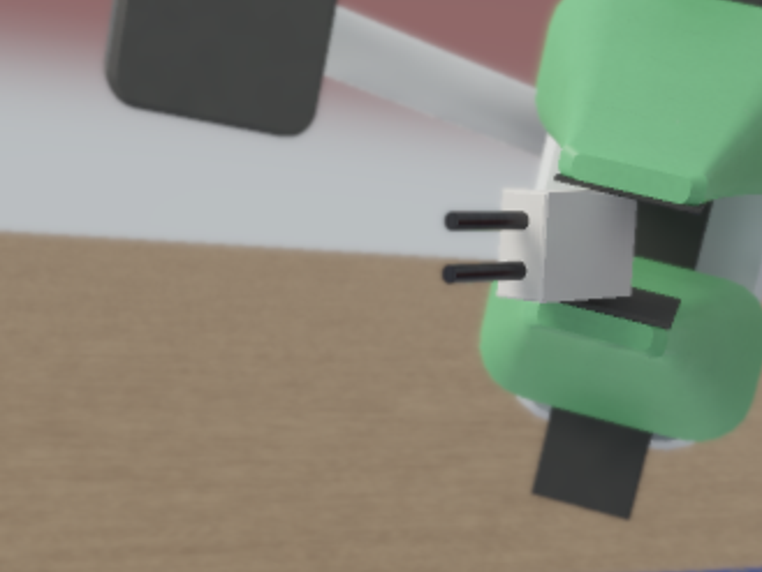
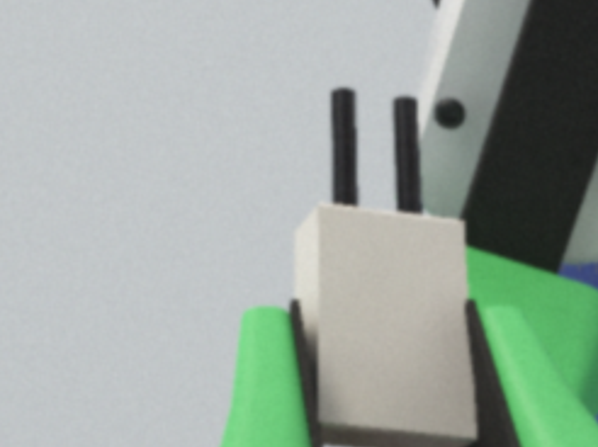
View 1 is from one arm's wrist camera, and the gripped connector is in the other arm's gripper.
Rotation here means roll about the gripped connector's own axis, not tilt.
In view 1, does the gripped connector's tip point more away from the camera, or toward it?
Toward
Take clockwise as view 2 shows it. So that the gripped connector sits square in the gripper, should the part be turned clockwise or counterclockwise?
Counterclockwise
